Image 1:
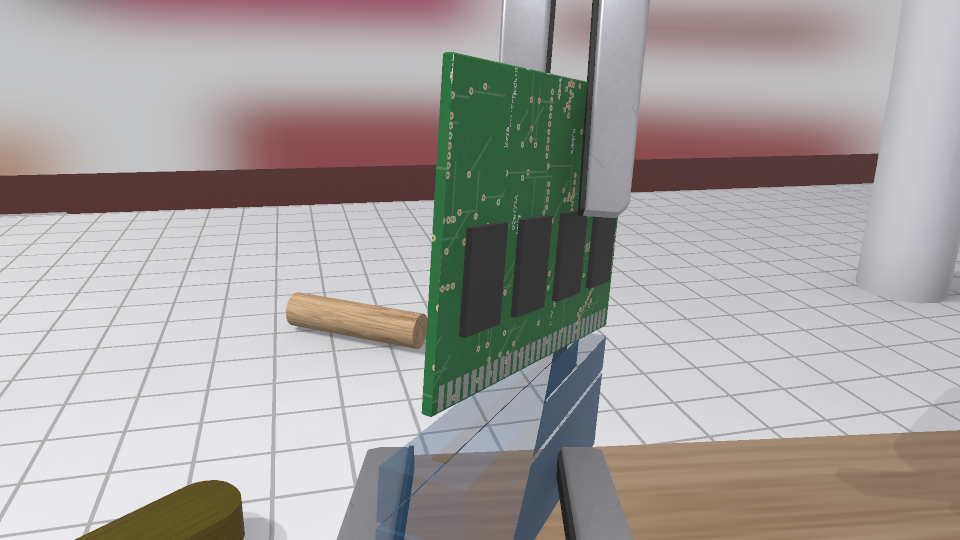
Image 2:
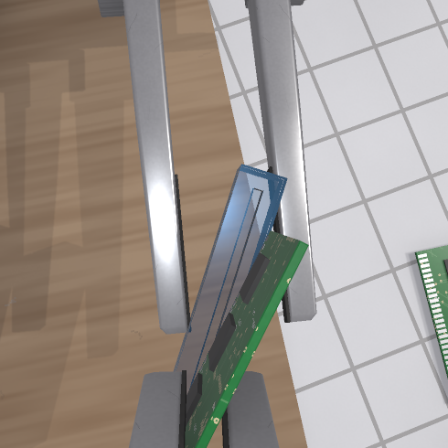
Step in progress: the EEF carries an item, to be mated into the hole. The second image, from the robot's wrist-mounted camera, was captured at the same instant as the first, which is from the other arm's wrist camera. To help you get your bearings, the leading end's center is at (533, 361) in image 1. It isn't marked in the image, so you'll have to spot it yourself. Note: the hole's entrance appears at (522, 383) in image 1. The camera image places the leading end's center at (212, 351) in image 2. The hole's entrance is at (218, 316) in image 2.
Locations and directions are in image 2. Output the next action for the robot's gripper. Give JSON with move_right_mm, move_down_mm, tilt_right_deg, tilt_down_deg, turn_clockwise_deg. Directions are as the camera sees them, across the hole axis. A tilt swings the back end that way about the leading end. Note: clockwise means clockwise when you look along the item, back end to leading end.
{"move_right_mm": 1.4, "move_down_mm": -7.5, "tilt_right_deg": 0, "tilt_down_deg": 0, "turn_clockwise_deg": -9}
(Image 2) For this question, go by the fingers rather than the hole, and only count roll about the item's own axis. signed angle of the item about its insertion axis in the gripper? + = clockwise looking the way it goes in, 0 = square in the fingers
+27°
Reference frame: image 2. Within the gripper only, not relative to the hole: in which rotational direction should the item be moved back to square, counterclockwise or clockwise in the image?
Counterclockwise
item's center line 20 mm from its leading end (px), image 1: (543, 243)
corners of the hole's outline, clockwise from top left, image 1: (431, 458), (567, 335), (578, 337), (448, 463)
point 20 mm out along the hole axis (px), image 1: (533, 259)
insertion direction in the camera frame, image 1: [-0.07, 0.98, 0.19]
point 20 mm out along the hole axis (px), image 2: (220, 333)
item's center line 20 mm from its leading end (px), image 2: (213, 374)
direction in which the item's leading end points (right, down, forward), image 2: [0.00, 0.02, 1.00]
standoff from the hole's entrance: 1.3 mm
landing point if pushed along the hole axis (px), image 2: (212, 350)
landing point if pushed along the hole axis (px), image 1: (532, 368)
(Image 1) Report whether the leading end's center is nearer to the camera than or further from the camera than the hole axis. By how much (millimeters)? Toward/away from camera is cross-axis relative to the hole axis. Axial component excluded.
7.5 mm further
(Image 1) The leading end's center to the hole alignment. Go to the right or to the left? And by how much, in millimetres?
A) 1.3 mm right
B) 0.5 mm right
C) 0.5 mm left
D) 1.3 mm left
D
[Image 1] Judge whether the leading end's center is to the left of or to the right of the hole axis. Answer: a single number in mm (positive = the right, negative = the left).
+1.3
